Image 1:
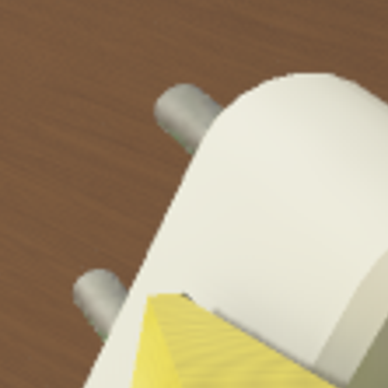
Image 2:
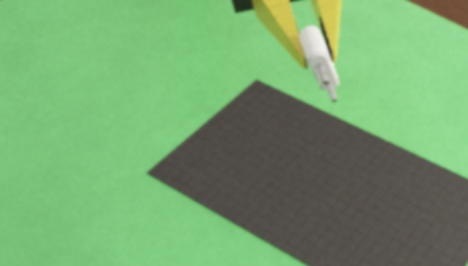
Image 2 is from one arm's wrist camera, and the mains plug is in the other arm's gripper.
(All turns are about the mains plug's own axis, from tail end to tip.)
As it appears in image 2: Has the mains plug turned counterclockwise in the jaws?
yes
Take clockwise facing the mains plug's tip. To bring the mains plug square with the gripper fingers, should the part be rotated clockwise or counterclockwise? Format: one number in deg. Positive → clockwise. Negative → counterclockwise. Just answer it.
13.3
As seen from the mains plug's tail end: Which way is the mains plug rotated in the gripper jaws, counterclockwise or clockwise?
clockwise
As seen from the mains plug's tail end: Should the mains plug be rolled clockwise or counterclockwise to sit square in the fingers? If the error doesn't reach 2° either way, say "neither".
counterclockwise
